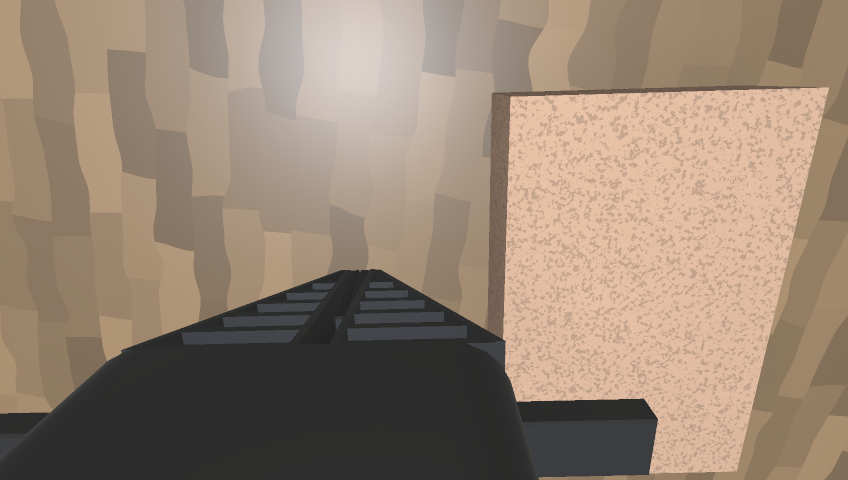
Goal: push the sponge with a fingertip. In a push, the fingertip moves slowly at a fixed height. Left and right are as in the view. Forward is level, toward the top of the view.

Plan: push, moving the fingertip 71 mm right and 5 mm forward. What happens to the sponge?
It slides along with almost no turn.
